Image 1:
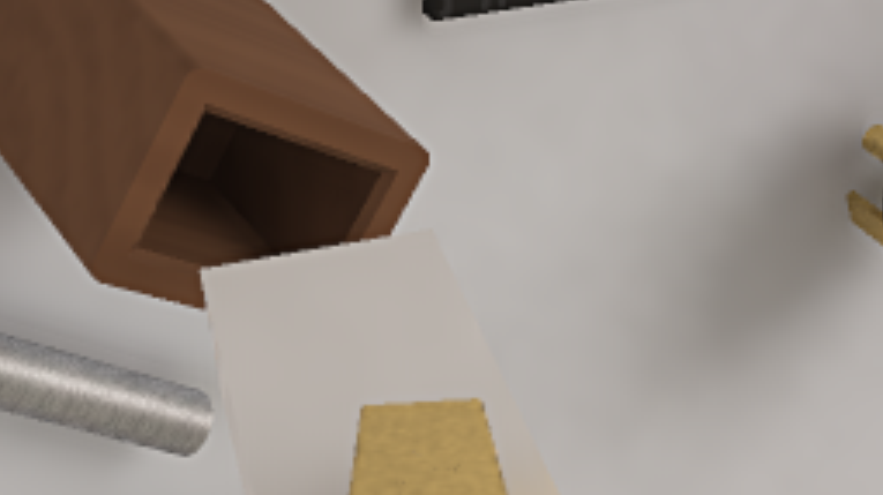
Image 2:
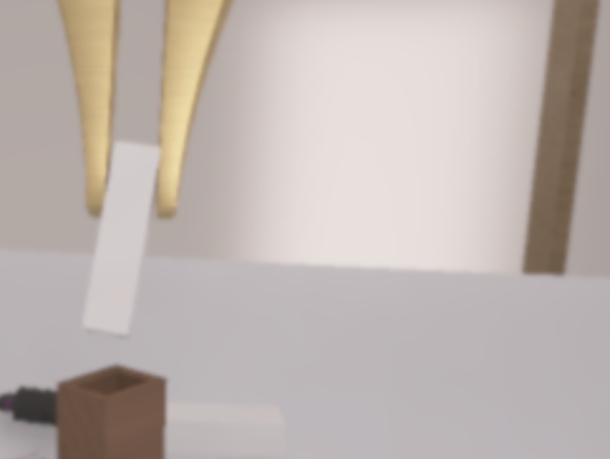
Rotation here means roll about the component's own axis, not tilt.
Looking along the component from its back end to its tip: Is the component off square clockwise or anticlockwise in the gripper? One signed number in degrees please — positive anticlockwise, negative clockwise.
1
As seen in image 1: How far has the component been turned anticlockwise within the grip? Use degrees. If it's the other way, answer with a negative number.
1
